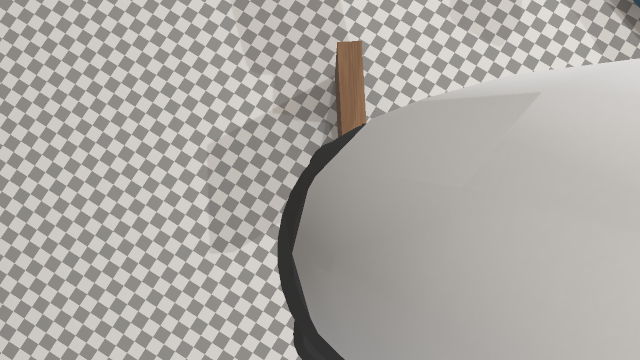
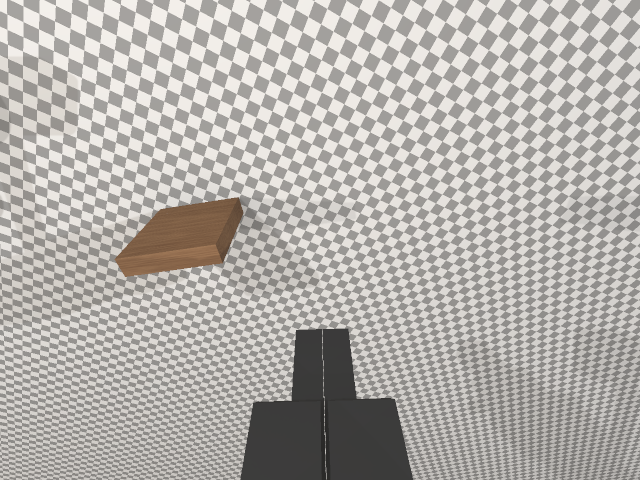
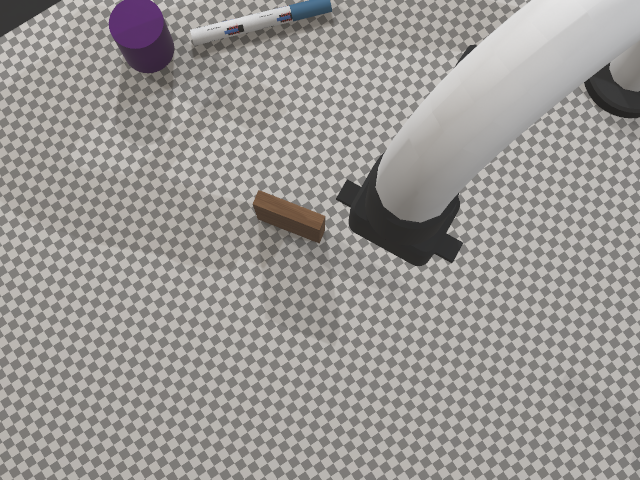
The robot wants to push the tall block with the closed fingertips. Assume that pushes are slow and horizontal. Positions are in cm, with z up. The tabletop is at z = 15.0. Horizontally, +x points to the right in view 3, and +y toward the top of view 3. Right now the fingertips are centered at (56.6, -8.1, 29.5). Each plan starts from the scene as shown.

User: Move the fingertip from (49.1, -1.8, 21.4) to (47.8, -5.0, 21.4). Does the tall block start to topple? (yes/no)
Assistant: yes

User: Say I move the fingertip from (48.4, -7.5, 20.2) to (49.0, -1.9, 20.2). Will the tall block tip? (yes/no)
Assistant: yes
